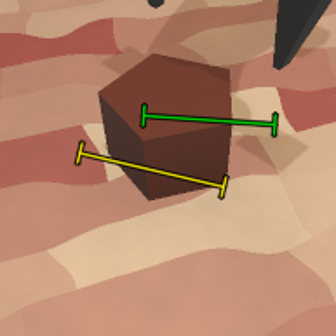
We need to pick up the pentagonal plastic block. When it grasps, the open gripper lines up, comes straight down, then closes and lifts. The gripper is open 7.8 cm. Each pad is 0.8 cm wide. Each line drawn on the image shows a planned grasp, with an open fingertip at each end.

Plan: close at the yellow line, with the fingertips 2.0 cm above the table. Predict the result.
A finger catches its edge, and pushes it aside.
